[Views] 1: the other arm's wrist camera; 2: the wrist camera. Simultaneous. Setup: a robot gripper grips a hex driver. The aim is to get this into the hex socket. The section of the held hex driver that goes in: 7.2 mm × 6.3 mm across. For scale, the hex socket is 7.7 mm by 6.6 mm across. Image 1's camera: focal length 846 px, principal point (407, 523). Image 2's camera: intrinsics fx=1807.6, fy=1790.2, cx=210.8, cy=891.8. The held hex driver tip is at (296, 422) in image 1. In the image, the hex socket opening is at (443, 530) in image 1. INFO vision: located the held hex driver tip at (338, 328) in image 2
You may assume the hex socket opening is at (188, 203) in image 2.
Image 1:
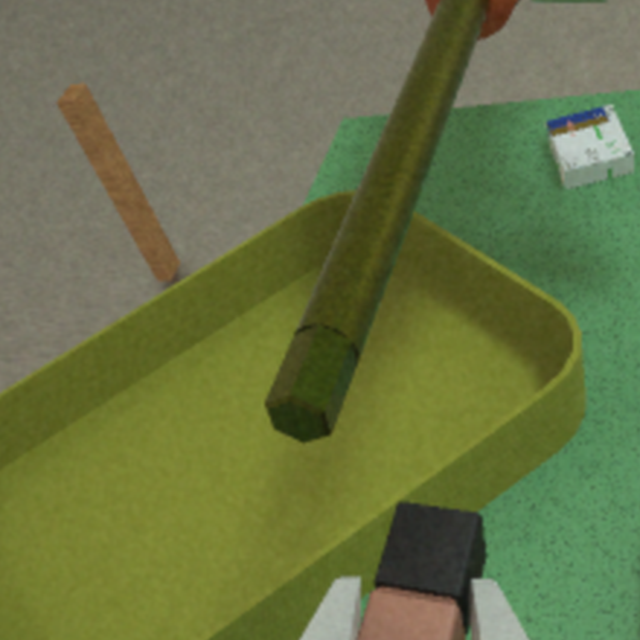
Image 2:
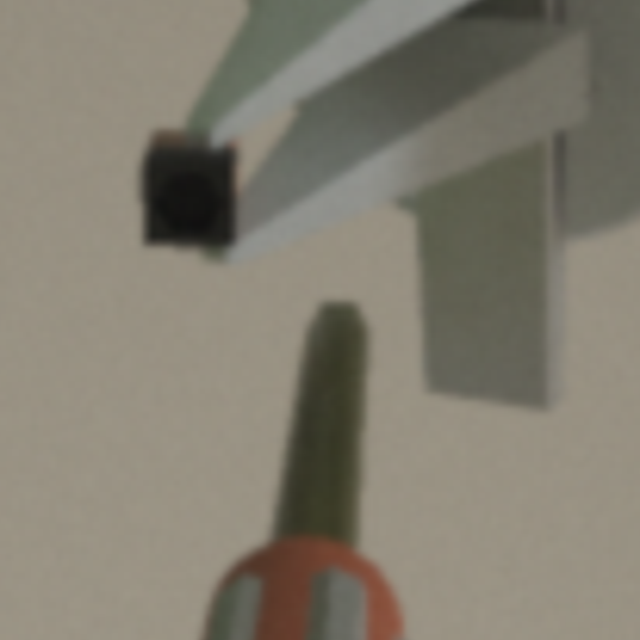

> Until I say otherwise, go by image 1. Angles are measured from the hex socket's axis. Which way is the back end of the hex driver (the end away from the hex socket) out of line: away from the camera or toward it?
Away from the camera
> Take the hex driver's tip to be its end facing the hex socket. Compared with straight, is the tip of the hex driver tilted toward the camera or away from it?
The tip is tilted 4° toward the camera.
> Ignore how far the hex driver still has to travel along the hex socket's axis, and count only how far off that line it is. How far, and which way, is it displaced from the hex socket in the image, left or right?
18 mm left
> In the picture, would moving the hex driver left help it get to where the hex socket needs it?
No
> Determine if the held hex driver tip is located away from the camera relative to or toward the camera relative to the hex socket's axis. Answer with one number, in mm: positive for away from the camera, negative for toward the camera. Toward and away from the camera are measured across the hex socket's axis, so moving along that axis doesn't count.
-12
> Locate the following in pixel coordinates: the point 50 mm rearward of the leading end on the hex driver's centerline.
(414, 129)
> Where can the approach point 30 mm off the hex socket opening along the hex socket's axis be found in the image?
(496, 329)
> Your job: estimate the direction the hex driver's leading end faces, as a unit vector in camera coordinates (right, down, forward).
[-0.24, 0.82, -0.52]
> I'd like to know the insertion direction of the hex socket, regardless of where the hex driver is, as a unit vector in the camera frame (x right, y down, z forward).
[-0.25, 0.85, -0.46]
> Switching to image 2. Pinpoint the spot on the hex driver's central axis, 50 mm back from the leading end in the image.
(322, 470)
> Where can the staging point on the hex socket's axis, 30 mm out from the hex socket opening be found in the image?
(179, 258)
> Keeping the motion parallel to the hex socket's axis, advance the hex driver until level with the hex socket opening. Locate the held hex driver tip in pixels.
(337, 328)
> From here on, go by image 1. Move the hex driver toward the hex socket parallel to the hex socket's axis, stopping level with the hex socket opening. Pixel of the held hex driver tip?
(295, 425)
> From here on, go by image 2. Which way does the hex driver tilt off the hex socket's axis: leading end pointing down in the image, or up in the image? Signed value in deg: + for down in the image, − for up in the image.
-1
